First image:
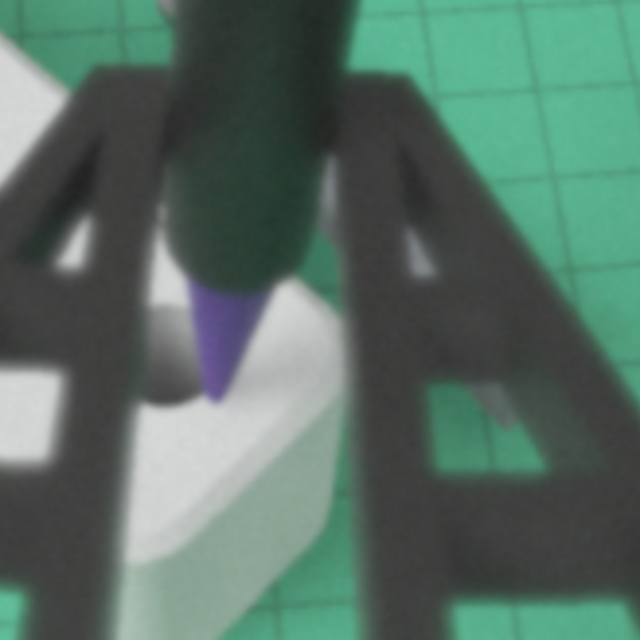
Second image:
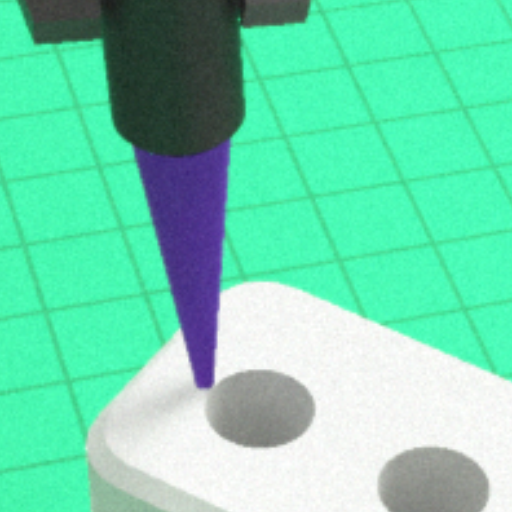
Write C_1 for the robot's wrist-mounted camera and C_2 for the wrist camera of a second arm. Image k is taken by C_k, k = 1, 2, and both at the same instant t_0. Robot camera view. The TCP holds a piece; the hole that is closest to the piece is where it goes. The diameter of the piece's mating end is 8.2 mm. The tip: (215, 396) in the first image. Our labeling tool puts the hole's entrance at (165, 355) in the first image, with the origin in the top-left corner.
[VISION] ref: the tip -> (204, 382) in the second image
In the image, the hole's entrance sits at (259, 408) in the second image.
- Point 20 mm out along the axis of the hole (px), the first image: (158, 241)
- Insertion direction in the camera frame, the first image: [-0.02, 0.58, 0.81]
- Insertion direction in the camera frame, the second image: [-0.06, 0.62, 0.78]
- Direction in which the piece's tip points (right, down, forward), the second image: [-0.01, 0.62, 0.79]
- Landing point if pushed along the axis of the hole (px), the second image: (204, 384)
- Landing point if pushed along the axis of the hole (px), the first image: (215, 397)

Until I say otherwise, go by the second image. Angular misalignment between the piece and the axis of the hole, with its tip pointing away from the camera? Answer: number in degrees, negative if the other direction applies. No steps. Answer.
0

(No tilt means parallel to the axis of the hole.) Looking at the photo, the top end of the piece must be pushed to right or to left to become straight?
right

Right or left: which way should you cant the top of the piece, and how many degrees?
Right, 3 degrees

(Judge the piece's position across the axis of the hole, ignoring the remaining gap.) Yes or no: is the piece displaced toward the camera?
No

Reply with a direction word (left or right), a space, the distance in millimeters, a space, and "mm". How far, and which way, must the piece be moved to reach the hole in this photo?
right 4.7 mm

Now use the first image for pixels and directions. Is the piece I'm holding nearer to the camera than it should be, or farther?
It's nearer than it should be.

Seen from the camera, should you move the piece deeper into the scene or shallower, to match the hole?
Deeper
